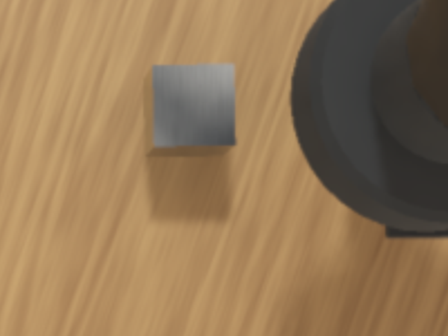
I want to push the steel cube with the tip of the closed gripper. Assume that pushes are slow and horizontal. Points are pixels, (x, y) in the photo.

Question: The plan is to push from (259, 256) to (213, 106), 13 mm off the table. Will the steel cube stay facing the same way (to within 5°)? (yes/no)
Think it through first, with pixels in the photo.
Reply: In the photo, it goes mostly up.
The center of mass is at (188, 111).
The push's line passes right of the center of mass.
Pushing up, right of the center of mass, turns it counterclockwise.
Answer: no
